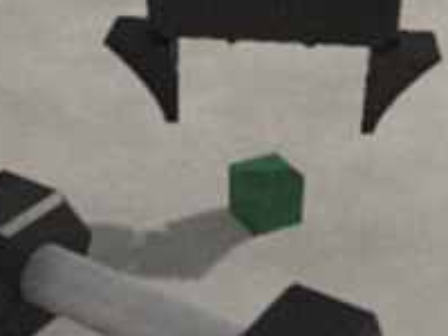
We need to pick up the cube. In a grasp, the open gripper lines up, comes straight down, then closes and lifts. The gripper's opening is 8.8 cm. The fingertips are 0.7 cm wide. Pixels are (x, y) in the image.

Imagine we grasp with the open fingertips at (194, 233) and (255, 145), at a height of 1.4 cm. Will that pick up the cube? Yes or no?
No
